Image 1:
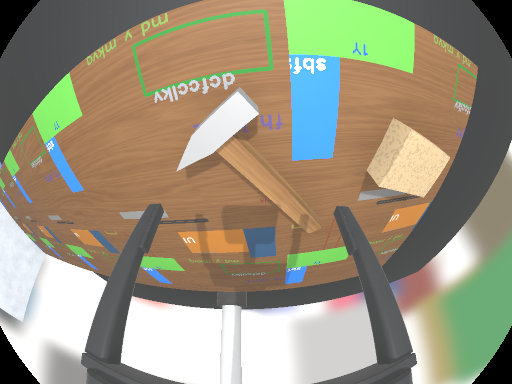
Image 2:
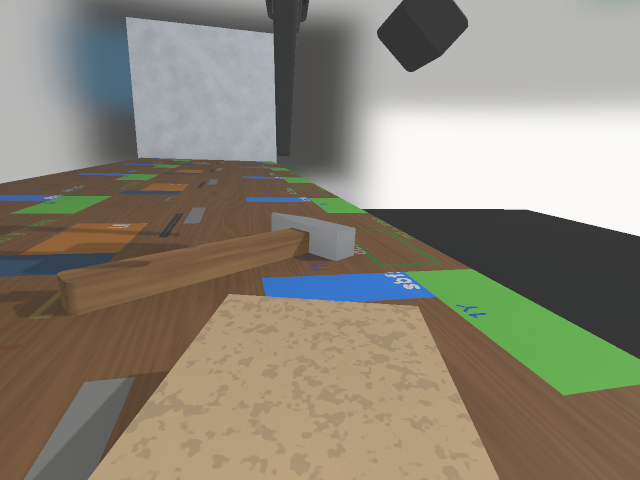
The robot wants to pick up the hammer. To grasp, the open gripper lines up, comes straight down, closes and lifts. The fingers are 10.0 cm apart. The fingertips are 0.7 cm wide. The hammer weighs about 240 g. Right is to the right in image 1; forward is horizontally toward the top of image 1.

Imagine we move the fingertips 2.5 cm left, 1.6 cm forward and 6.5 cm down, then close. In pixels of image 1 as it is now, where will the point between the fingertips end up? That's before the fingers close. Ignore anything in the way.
[217, 134]

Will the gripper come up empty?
No

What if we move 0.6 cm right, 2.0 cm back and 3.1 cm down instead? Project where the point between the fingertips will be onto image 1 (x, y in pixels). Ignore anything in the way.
[257, 196]

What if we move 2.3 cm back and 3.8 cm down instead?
[250, 193]

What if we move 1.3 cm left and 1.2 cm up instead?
[222, 226]

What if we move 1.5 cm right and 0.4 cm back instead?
[275, 214]
